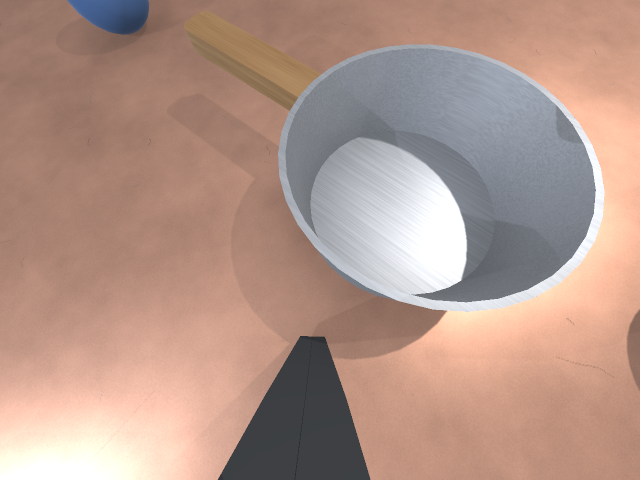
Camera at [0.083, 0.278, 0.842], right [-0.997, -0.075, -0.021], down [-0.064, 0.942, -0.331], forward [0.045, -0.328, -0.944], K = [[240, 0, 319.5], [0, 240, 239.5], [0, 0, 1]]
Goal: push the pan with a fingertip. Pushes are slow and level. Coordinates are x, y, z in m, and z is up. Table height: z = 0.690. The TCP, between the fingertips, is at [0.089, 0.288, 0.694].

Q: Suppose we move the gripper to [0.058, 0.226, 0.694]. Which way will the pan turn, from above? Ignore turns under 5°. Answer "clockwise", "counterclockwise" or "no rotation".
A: no rotation
